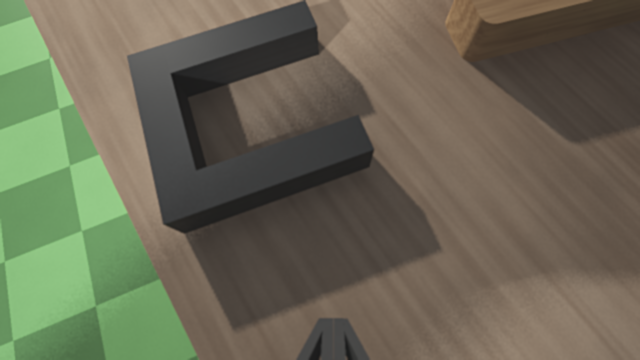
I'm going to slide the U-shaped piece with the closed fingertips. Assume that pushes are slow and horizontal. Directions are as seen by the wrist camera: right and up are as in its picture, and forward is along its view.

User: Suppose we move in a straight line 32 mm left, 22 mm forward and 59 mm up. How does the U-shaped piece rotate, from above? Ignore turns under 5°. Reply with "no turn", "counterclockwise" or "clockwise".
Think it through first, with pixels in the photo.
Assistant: The push goes from [333, 326] to [250, 154].
In the photo, it goes mostly up.
The center of mass is at [231, 116].
The push's line passes through the center of mass.
Pushing up, through the center of mass, slides it with almost no turn.
Answer: no turn
